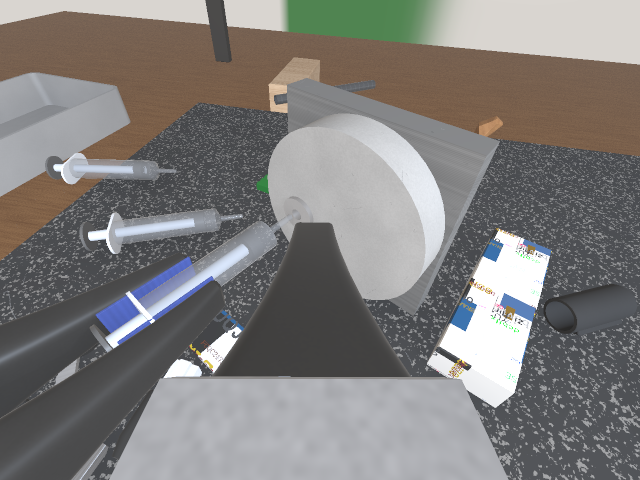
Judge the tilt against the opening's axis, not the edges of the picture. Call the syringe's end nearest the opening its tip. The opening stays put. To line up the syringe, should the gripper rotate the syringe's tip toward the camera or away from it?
Rotate the tip 2° away from the camera.

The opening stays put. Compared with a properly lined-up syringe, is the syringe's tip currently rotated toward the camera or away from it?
The tip is rotated 2° toward the camera.

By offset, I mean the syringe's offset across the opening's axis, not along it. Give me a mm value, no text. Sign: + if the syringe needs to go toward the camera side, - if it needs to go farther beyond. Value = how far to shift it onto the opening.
5.1

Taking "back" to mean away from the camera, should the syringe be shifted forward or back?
forward
